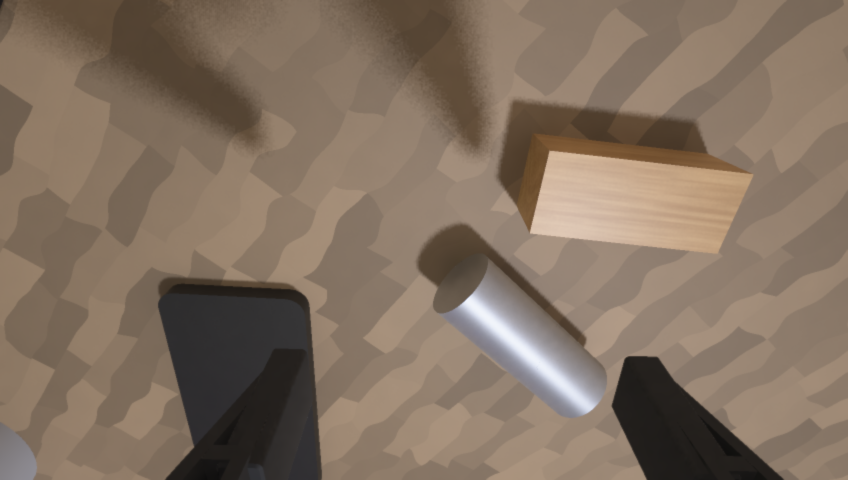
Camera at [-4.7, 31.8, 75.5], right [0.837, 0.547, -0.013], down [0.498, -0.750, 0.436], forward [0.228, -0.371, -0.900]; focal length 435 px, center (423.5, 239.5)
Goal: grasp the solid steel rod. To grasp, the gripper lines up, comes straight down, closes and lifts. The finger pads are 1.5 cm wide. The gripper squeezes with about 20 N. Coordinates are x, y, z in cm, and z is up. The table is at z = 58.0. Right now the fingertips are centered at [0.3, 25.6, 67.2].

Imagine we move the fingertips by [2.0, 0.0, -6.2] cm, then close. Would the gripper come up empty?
Yes.
